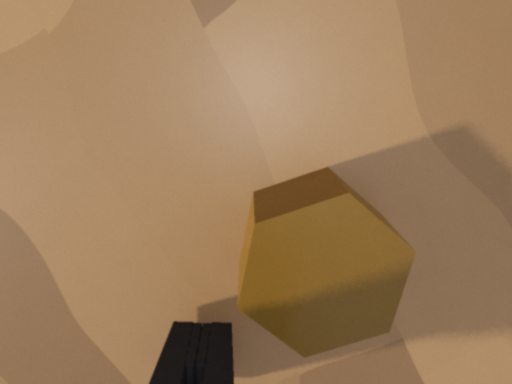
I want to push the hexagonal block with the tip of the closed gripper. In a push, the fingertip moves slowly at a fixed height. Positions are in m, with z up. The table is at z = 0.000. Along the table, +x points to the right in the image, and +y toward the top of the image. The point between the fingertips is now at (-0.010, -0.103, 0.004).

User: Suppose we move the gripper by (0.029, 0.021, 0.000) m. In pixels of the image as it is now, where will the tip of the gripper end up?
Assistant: (309, 289)

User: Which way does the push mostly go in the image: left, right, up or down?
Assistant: right

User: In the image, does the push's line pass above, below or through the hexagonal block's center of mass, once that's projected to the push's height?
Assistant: Below it

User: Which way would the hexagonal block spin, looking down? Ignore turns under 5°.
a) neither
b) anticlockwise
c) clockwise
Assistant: b
